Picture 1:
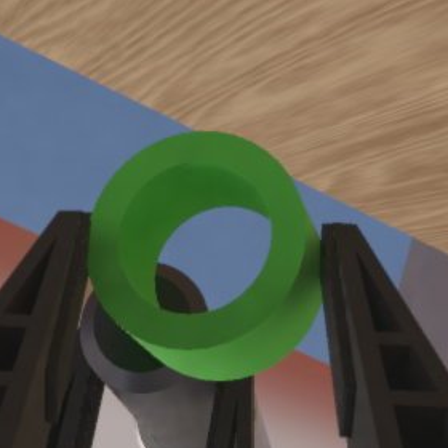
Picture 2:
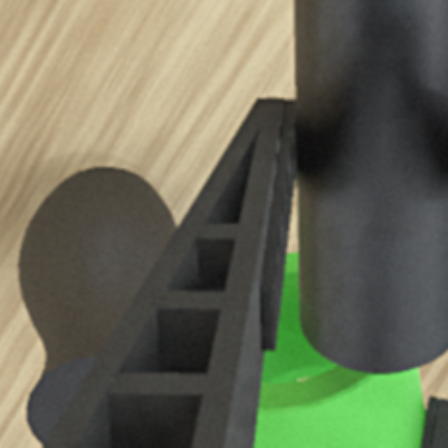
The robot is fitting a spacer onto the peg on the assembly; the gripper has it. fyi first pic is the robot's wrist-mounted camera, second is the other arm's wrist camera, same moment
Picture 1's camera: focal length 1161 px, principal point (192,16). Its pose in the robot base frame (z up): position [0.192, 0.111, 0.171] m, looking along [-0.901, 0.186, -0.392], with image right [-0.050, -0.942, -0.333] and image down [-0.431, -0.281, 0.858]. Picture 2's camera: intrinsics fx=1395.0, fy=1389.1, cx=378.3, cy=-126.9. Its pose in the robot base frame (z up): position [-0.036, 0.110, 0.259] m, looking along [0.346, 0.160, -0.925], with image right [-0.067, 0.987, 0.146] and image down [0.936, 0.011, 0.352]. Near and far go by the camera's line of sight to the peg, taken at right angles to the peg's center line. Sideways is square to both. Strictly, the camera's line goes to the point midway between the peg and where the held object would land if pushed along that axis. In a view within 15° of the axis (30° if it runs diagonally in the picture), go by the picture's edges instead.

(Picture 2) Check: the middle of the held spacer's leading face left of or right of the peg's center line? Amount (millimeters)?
Left, 9 mm
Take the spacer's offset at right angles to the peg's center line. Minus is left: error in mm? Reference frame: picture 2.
-9 mm
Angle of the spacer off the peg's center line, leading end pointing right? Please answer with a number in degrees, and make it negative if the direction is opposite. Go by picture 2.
-8
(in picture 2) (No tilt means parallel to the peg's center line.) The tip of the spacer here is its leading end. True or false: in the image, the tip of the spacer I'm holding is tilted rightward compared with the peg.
False
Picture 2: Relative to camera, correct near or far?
Near
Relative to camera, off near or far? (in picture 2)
Far
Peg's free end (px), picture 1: (142,321)
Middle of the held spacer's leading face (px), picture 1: (223,275)
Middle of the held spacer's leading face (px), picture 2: (291,324)
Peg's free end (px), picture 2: (381,332)
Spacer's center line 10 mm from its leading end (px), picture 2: (307,399)
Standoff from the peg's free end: 4 mm
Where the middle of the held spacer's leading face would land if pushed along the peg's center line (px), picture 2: (290,290)
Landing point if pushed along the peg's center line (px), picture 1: (226,285)
